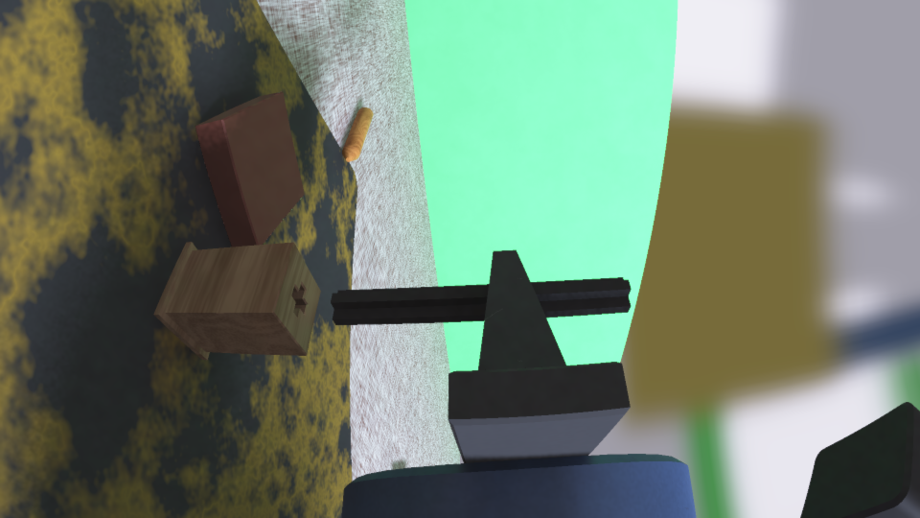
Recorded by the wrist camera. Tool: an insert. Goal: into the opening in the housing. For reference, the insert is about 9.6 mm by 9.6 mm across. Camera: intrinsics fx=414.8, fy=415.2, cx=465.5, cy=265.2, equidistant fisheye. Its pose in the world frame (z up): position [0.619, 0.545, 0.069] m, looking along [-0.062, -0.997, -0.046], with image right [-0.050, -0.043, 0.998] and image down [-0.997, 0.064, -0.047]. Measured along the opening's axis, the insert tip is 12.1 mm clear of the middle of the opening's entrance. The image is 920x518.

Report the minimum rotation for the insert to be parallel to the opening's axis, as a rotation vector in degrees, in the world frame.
[0, 0, 0]
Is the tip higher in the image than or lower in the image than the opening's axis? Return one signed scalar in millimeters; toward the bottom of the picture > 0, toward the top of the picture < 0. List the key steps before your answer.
Tip at (336, 307), opening at (300, 300)
Gap along the axis ≈ 12.1 mm
Pushed straight in, it lands at (298, 308)
Its miss has a component of 8.0 px toward the bottom of the picture
Scale that way ≈ 3.47 px/mm
Offset = 8.0 / 3.47 = 2.3 mm
Answer: 2.3
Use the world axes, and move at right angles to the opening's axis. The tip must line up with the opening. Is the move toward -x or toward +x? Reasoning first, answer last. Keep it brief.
Move toward the bottom of the picture ≈ -2.3 mm, along [-0.99, 0.14, 0.00]
Move away from the viewer ≈ 1.5 mm, along [-0.14, -0.99, 0.00]
x: -2.3 × -0.99 + 1.5 × -0.14 = 2.1 mm
Answer: +x
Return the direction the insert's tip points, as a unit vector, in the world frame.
[0.00, 0.00, -1.00]
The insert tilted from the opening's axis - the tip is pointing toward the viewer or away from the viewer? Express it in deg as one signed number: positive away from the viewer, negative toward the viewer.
0
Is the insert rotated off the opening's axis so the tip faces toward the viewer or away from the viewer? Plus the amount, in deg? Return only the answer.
0°
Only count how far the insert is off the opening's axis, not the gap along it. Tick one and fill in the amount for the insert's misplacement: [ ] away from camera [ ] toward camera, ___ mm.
Toward camera, 1.5 mm
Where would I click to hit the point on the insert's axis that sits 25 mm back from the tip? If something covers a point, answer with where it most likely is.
(424, 304)
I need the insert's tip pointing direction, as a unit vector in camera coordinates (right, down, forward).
[-1.00, 0.05, 0.05]
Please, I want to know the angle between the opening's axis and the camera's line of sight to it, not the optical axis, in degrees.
64
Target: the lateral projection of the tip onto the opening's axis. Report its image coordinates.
(338, 299)
